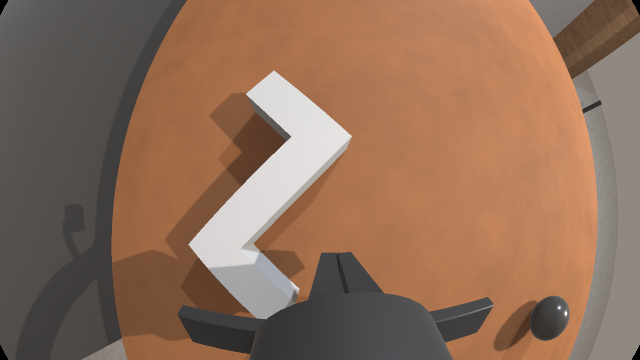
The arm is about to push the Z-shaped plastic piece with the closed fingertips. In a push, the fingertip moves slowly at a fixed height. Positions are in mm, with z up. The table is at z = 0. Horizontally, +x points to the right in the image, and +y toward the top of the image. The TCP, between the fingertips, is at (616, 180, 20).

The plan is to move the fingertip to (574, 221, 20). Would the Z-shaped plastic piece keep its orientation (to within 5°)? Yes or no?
Yes

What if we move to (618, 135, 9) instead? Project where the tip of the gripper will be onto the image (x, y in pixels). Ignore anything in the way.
(337, 325)
